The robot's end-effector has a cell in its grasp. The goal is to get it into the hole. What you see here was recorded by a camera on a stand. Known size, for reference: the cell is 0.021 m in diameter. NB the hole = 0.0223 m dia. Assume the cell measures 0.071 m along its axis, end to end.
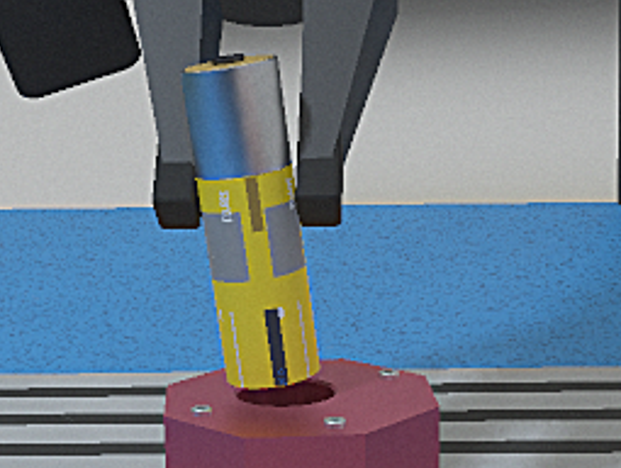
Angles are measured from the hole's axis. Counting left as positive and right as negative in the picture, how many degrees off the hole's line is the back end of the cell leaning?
6°
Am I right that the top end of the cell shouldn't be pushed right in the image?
No
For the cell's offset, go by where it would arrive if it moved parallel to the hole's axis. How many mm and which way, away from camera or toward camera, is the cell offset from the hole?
3.1 mm toward the camera.
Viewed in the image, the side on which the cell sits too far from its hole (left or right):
Left
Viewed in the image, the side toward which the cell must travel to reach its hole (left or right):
Right
